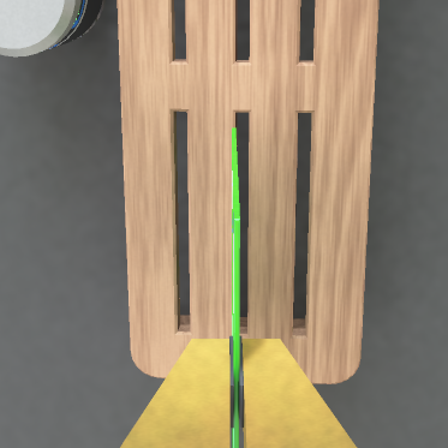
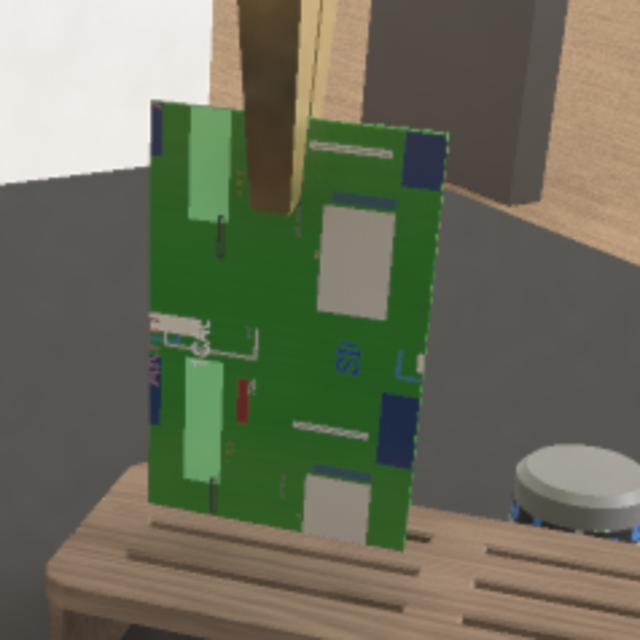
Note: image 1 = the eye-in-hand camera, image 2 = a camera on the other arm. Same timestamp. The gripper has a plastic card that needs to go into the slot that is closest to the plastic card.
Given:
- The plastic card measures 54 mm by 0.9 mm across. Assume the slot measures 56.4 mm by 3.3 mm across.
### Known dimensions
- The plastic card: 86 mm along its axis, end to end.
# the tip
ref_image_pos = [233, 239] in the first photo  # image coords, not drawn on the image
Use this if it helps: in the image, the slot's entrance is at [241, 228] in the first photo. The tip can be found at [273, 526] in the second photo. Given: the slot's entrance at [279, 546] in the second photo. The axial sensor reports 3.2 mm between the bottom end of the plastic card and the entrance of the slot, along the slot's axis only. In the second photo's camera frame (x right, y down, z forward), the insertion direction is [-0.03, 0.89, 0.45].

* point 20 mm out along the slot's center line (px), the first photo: [234, 251]
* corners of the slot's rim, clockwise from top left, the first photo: [235, 112], [248, 112], [247, 334], [234, 334]
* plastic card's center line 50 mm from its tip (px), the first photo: [235, 307]
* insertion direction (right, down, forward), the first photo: [0.09, -0.34, 0.93]
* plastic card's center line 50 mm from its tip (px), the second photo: [285, 303]
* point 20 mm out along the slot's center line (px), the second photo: [285, 457]
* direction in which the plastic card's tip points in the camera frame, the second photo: [-0.01, 0.85, 0.53]
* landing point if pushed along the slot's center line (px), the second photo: [272, 540]
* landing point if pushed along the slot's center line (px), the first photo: [234, 235]

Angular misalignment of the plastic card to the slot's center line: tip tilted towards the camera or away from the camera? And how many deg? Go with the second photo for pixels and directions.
away, 5°

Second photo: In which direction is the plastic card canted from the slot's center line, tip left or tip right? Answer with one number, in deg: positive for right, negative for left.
1

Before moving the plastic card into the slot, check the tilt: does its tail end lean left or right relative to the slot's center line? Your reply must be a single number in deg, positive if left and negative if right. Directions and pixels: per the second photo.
1

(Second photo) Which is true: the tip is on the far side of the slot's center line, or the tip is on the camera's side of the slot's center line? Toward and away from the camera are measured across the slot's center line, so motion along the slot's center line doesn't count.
far side

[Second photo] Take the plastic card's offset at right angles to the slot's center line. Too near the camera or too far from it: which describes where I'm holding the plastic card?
Too far from it.

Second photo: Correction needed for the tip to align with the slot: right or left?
right

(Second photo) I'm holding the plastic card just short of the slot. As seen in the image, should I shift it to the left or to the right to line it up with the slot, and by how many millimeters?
To the right, 1.5 mm

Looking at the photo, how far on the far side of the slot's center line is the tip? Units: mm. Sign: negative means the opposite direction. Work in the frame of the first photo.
2.3

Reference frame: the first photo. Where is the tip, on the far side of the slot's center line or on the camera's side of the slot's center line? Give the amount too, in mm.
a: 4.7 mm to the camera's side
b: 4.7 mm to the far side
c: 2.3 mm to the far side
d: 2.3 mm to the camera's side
c
